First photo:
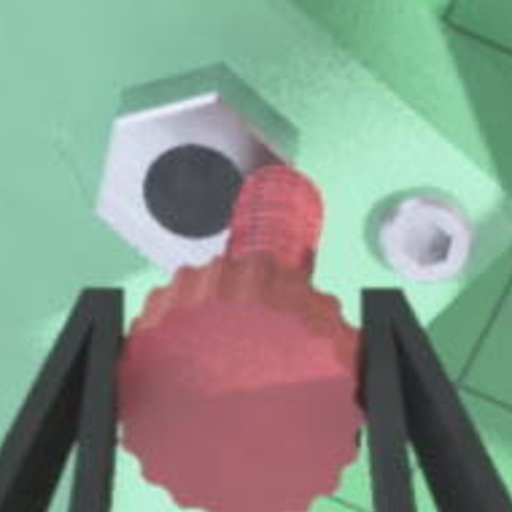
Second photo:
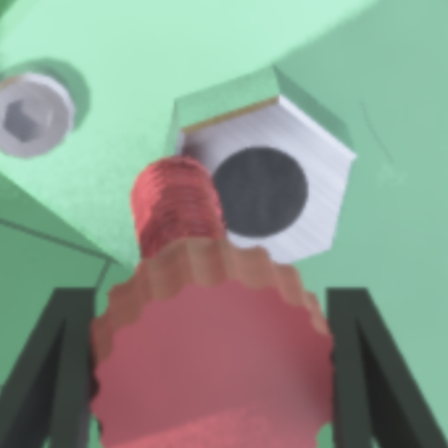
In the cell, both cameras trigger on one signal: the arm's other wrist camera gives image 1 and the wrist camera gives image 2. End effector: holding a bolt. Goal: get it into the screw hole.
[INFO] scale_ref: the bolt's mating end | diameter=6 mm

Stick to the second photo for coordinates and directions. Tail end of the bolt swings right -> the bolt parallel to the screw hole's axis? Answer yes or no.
no

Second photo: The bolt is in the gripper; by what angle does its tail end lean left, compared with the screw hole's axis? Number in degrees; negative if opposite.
-3

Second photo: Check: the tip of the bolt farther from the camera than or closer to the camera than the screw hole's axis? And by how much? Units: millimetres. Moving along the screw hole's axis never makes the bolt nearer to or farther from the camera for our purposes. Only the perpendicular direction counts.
closer, 1 mm

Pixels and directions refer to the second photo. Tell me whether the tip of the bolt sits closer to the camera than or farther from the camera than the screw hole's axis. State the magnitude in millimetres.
closer, 1 mm
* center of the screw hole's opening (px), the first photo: [194, 191]
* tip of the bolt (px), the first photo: [281, 203]
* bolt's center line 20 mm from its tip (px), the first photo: [241, 389]
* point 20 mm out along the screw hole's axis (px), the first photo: [157, 375]
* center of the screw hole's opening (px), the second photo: [258, 192]
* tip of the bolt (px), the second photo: [172, 192]
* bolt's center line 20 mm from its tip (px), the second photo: [211, 370]
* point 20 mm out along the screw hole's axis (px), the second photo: [293, 371]
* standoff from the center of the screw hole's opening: 0 mm
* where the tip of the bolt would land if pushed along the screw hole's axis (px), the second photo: [172, 190]
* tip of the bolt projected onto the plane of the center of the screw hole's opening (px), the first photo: [281, 201]

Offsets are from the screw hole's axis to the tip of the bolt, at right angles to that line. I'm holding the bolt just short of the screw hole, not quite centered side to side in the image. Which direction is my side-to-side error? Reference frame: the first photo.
Rightward.

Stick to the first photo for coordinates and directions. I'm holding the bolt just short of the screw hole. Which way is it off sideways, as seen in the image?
Right.
